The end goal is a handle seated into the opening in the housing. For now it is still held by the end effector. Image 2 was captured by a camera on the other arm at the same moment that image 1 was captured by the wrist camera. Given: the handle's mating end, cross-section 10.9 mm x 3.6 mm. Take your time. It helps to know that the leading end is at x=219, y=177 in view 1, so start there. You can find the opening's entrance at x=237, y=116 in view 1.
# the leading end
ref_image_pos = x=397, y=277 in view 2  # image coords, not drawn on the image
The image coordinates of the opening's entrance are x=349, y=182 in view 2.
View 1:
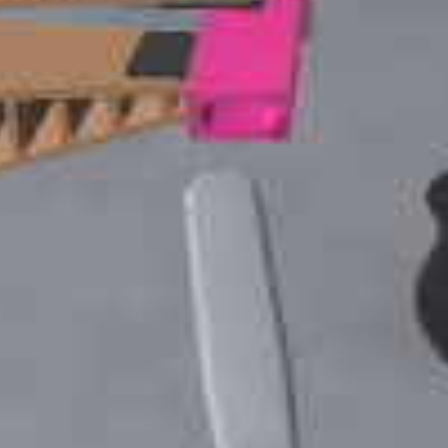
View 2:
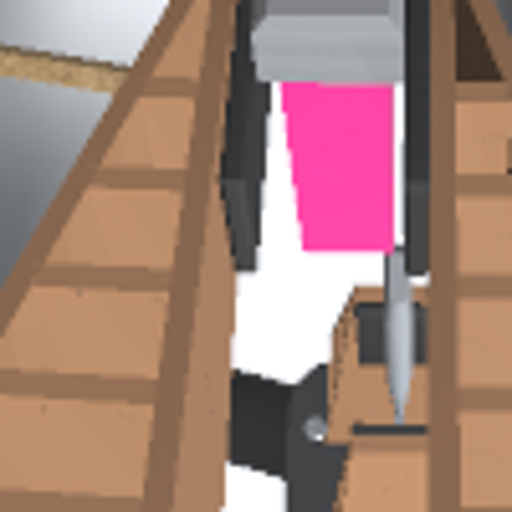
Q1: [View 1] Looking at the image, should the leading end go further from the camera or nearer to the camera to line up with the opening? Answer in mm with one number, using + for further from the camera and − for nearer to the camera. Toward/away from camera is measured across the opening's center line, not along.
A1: 4.7
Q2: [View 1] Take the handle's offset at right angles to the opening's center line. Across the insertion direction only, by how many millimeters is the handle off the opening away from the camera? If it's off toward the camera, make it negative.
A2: -4.7 mm
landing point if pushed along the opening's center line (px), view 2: x=395, y=183
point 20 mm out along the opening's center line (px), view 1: x=225, y=185
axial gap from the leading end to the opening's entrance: 24.9 mm
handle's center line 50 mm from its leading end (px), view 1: x=253, y=414
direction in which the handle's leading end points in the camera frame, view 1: [-0.17, -0.68, 0.72]
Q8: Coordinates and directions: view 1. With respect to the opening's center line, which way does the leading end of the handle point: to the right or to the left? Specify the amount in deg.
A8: left, 10 deg
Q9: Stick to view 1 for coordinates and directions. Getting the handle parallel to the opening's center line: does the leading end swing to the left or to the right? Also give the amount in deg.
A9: right, 10 deg
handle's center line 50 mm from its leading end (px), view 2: x=399, y=358
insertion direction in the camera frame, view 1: [0.00, -0.68, 0.74]
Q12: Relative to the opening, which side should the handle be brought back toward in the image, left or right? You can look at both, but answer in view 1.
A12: Right
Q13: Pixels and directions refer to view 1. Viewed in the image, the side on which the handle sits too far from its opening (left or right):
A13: Left
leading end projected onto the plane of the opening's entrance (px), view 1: x=235, y=90
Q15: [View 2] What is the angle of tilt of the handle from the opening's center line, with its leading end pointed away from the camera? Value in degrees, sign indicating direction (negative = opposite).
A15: -10
